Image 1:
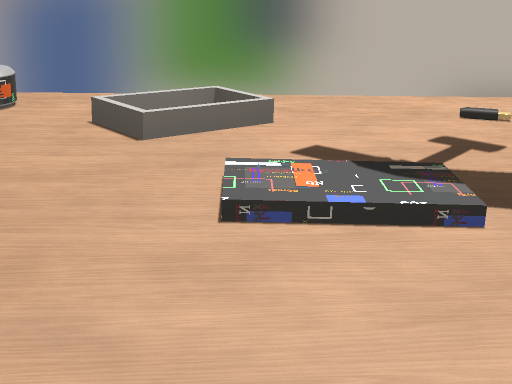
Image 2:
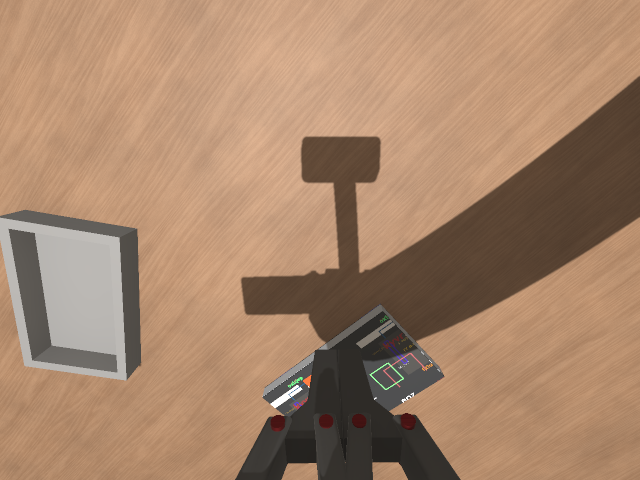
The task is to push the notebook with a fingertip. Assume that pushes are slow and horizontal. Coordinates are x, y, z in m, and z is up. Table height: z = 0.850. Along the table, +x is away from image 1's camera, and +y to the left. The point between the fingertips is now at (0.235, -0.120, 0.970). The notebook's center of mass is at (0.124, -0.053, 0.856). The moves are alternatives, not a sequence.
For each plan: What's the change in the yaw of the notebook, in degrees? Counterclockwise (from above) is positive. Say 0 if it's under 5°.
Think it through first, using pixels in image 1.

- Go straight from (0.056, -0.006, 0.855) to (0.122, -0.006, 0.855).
Center of mass: (342, 189)
Path: (264, 227) to (263, 190)
Looking along the push, its line passes 0.048 m left of the center of mass.
Pushing on the left turns it clockwise.
Answer: -27

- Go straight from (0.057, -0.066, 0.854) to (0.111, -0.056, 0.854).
Center of mass: (342, 189)
Path: (382, 230) to (350, 198)
Looking along the push, its line passes 0.001 m right of the center of mass.
That leaves almost no lever to turn it.
Answer: 0

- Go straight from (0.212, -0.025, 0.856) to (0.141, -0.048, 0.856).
Center of mass: (342, 189)
Path: (288, 153) to (330, 181)
The line of the push goes through the center of mass.
That leaves almost no lever to turn it.
Answer: 0

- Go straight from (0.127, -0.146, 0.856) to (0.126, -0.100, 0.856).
Center of mass: (342, 189)
Path: (496, 192) to (419, 190)
Looking along the push, its line passes 0.001 m right of the center of mass.
That leaves almost no lever to turn it.
Answer: 0

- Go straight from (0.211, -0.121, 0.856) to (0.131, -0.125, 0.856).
Center of mass: (342, 189)
Path: (423, 157) to (458, 189)
Looking along the push, its line passes 0.071 m left of the center of mass.
Pushing on the left turns it clockwise.
Answer: -22
